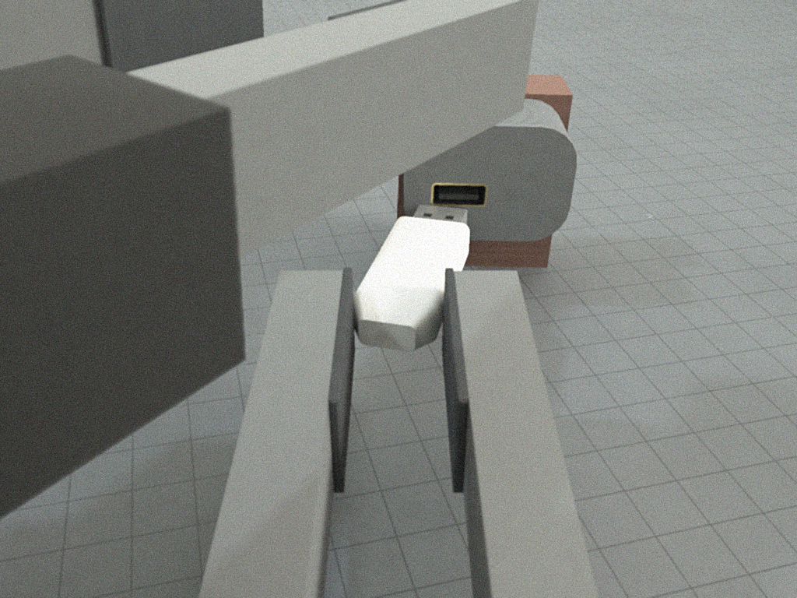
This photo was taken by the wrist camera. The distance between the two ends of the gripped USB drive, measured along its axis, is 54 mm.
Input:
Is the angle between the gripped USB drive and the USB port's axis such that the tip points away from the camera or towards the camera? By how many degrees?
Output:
Away, 3 degrees
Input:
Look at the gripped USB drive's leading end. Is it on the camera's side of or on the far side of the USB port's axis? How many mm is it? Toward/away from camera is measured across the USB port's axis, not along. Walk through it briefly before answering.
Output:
Tip at (443, 214), USB port at (459, 194)
Gap along the axis ≈ 1.6 mm
Pushed straight in, it lands at (442, 211)
Its miss has a component of 14.4 px away from the camera
Scale that way ≈ 3.68 px/mm
Offset = 14.4 / 3.68 = 3.9 mm
Answer: Far side, 3.9 mm
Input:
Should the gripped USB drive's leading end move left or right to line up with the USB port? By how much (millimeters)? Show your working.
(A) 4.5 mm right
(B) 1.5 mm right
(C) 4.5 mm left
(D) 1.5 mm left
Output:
Tip at (443, 214), USB port at (459, 194)
Gap along the axis ≈ 1.6 mm
Pushed straight in, it lands at (442, 211)
Its miss has a component of 18.5 px left
Scale that way ≈ 4.08 px/mm
Offset = 18.5 / 4.08 = 4.5 mm
Answer: A
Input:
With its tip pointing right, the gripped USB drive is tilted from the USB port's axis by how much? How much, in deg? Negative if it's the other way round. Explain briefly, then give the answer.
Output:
Tip at (443, 214)
50 mm back along its center line: (391, 324)
If it were straight, that would be at (455, 331)
The difference has a component of 62.1 px left
At about 5.17 px/mm, that's 62.1 / 5.17 = 12.0 mm
Its rear end leans asin(12.0 / 50) = 14° that way, so its tip points right
Answer: 14
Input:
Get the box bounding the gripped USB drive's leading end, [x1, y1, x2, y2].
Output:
[419, 203, 467, 225]
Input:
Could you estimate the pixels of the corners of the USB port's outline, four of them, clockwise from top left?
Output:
(433, 184), (486, 185), (484, 205), (432, 204)
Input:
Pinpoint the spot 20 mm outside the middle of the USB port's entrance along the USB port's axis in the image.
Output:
(464, 233)
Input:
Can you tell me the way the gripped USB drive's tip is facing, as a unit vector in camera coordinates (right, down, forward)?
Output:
[0.25, -0.51, 0.82]
